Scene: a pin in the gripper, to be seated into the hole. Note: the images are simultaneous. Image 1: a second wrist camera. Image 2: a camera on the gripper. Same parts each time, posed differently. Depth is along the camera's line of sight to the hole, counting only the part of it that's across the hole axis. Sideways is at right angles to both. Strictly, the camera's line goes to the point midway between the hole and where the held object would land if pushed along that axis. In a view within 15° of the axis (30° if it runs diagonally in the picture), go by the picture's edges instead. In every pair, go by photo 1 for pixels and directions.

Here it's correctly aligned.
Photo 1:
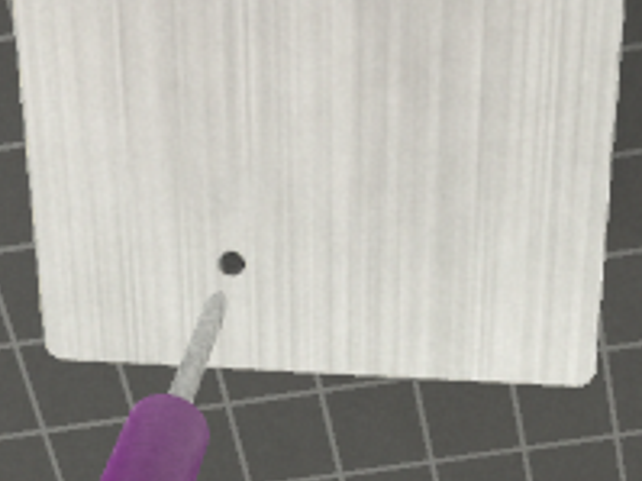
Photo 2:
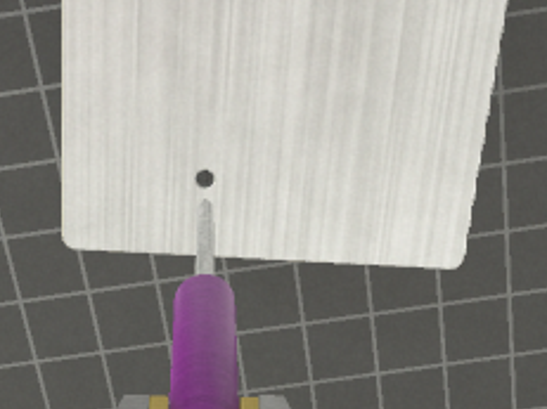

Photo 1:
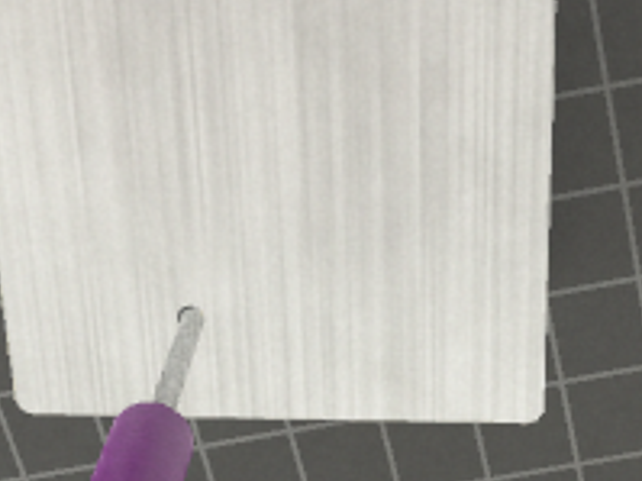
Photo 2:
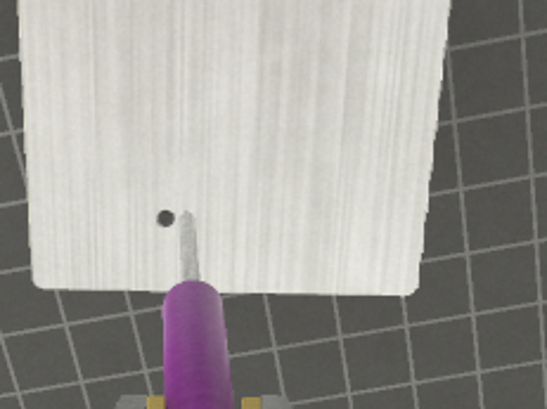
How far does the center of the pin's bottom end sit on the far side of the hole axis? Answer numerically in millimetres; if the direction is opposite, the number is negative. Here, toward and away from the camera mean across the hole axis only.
-9
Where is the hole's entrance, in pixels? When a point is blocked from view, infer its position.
x=191, y=318
